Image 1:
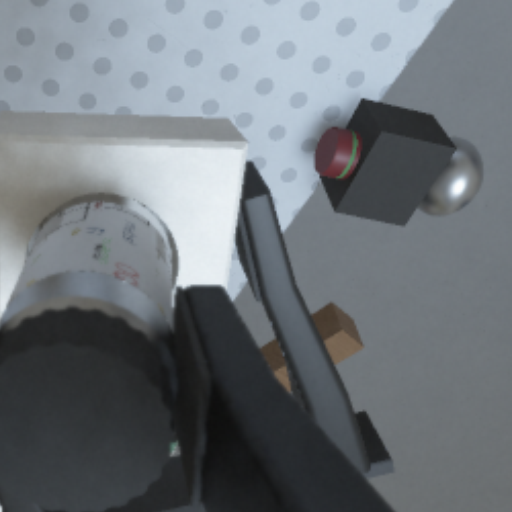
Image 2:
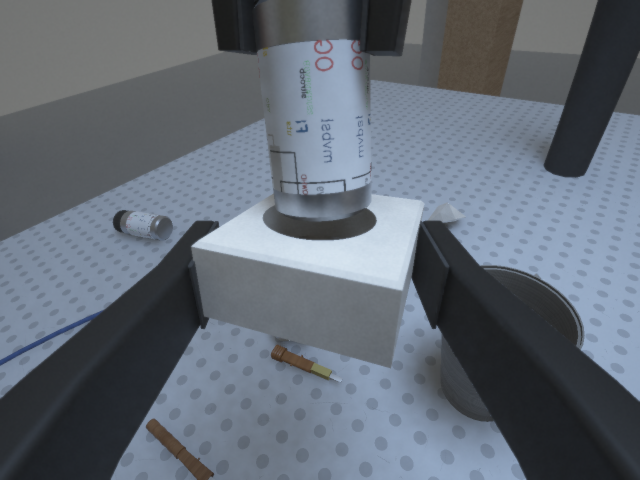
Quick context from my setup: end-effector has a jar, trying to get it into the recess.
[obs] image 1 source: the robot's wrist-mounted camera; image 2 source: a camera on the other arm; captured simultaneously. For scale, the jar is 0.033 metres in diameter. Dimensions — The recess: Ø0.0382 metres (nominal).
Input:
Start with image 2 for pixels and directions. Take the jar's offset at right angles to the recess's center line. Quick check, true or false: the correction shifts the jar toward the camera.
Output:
True
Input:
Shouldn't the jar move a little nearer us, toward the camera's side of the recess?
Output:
Yes
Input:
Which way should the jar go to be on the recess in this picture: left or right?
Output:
left
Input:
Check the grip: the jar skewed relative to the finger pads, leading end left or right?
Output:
Right
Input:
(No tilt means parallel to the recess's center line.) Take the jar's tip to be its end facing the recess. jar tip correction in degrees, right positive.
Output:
-5
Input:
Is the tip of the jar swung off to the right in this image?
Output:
Yes.
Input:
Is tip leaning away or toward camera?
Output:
toward
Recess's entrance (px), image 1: (101, 268)
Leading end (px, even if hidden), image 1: (102, 256)
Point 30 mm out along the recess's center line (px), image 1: (106, 327)
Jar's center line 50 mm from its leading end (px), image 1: (83, 359)
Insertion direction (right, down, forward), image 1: [-0.01, -0.47, 0.88]
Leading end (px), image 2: (323, 207)
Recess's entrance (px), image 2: (319, 216)
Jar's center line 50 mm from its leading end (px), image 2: (312, 44)
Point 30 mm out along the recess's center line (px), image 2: (322, 123)
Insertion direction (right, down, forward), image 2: [-0.02, 0.91, 0.42]
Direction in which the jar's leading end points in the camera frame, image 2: [0.07, 0.93, 0.36]
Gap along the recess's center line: 2 mm
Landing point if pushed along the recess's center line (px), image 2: (323, 212)
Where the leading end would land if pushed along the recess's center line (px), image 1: (102, 253)
